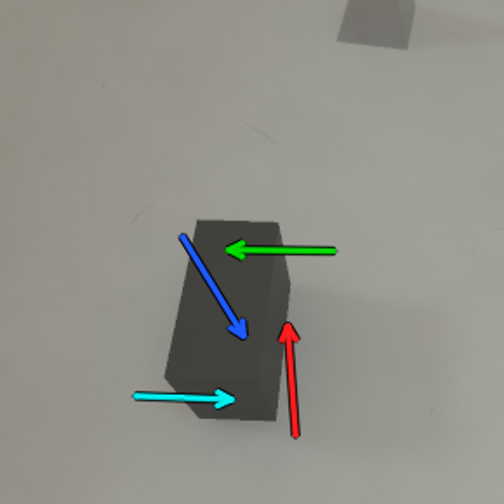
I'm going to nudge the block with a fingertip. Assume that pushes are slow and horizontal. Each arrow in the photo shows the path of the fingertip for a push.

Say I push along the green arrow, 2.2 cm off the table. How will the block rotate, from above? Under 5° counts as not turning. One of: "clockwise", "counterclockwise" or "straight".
counterclockwise
